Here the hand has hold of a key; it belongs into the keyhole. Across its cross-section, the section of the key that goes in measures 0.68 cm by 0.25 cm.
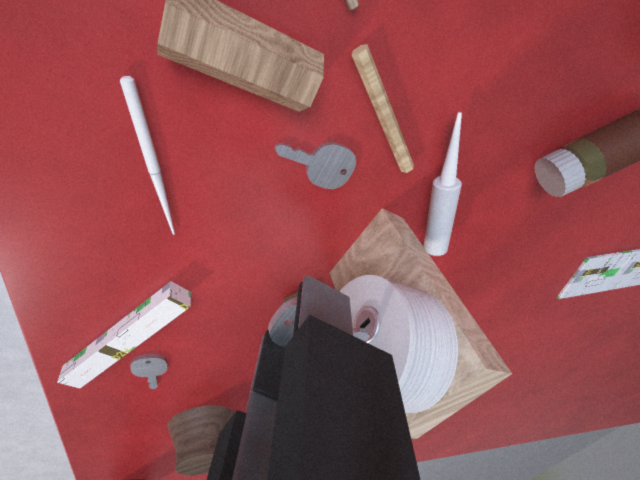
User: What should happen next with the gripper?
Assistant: Turn the key 4 degrees clockwise, as seen from its tail end. Shift the key 4.9 mm up in the image and 4.6 mm farther from the camera. Then push it straight in.
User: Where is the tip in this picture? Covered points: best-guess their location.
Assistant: x=367, y=336
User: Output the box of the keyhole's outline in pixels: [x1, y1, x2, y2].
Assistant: [359, 317, 370, 331]
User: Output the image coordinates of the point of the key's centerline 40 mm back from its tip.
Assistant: x=289, y=320
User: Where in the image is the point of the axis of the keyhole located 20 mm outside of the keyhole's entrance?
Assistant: x=330, y=316
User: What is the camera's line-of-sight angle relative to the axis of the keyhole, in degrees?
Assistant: 49 degrees
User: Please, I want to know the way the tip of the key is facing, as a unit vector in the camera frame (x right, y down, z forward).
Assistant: [0.82, 0.28, 0.50]
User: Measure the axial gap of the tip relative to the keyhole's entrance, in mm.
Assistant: 1.7 mm
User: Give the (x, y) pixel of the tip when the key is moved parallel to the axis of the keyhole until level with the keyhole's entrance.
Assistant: x=369, y=336
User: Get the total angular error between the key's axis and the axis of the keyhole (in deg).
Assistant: 0 degrees
